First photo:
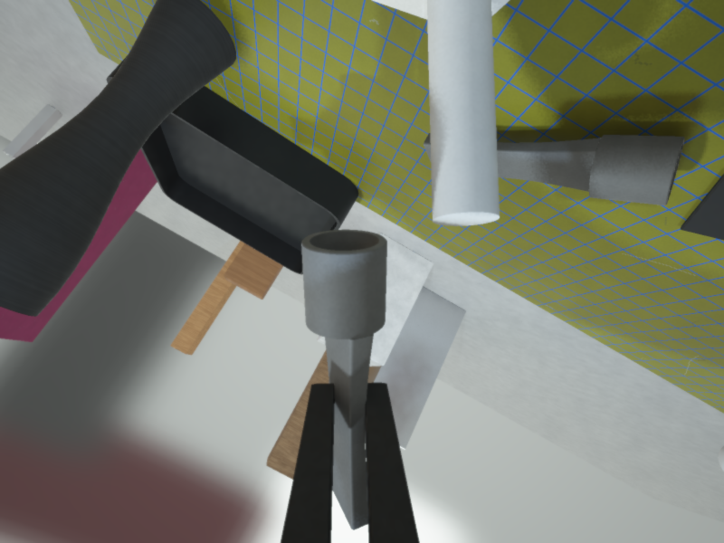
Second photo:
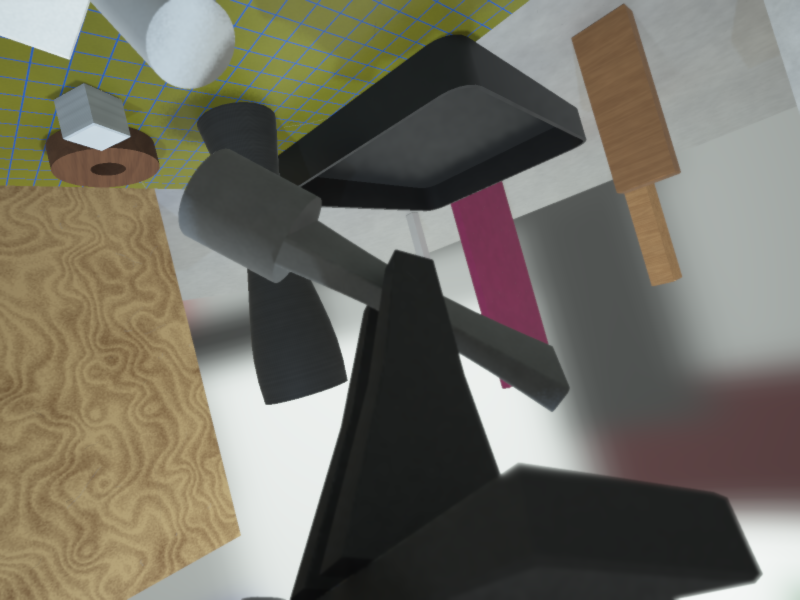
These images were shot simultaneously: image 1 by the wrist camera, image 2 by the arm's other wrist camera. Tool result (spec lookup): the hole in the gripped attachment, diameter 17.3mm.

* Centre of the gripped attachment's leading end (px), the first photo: (344,240)
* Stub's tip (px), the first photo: (465,219)
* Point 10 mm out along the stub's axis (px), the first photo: (466,260)
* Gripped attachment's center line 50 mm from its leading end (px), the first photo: (346,405)
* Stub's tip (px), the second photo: (193,45)
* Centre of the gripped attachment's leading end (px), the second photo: (209,193)
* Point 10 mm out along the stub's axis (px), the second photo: (225,77)
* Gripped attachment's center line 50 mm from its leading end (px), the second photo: (410,300)
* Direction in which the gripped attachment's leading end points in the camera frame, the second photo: [-0.88, -0.47, -0.03]
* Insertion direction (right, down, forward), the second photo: [-0.66, -0.70, 0.28]
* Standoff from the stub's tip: 4.6 mm
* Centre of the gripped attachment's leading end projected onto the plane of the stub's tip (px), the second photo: (198,180)
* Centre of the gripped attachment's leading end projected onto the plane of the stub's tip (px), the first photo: (344,221)
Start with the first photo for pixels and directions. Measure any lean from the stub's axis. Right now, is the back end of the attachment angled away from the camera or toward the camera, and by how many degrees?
Away from the camera, 25 degrees
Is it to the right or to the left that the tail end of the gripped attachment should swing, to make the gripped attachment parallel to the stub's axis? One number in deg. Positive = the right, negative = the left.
+3
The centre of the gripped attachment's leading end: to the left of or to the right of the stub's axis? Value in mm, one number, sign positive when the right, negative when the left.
-29.7
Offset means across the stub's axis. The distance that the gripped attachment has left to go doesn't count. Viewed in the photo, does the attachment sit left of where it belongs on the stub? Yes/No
Yes
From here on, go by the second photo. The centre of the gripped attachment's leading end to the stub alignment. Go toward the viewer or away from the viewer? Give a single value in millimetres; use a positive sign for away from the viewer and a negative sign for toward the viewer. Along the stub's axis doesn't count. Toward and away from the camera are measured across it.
-24.4
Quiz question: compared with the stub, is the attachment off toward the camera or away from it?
Away from it
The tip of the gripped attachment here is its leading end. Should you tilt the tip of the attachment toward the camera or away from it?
away
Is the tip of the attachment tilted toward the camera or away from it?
toward
